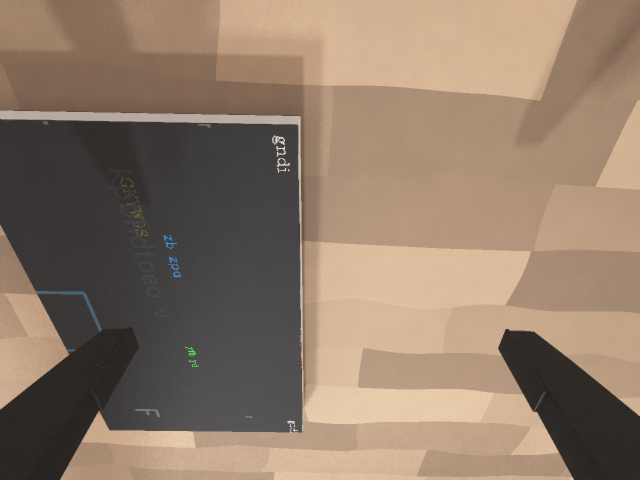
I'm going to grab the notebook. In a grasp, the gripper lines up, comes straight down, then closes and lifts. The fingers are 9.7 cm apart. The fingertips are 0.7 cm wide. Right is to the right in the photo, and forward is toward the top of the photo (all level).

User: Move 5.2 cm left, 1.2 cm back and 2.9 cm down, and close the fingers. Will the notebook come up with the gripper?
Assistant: Yes.

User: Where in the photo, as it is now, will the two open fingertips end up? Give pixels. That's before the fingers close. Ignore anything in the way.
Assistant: (37, 297) and (309, 299)

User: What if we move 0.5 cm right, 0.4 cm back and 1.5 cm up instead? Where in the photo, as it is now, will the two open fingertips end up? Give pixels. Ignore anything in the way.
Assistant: (133, 399) and (549, 401)

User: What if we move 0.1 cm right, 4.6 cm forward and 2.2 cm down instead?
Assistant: (127, 142) and (515, 144)
